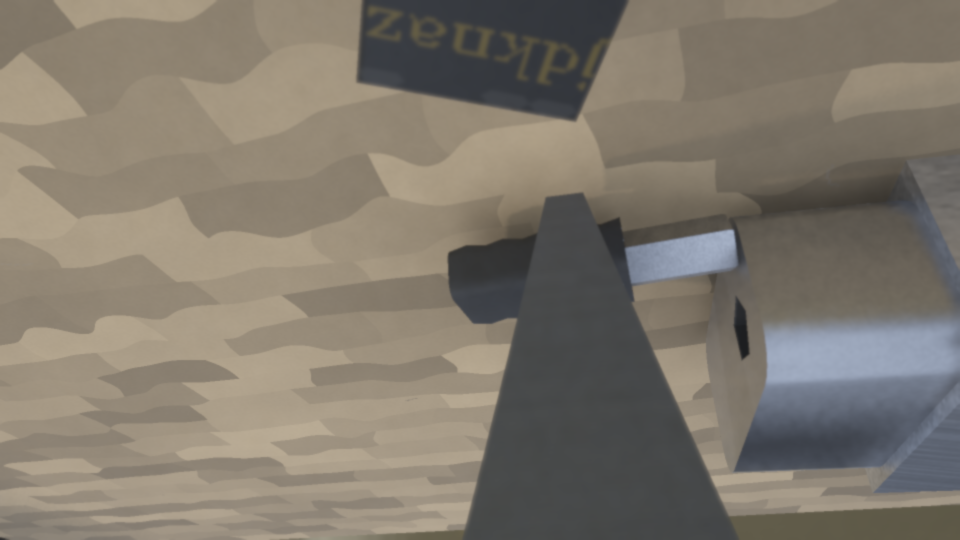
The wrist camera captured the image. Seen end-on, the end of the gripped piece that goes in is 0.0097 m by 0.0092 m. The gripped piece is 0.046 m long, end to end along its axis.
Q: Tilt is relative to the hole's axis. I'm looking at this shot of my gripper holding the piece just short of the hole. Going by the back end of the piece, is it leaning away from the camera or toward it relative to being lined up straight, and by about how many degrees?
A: Away from the camera, 4°

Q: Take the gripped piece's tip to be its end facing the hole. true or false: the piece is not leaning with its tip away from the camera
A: true

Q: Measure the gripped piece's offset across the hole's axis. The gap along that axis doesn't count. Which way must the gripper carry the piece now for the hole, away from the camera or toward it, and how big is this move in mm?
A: Away from the camera, 2.5 mm.

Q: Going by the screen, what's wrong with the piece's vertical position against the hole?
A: It's high

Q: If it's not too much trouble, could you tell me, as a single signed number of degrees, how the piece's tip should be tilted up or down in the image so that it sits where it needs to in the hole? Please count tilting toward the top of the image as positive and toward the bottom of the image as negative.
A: -4°
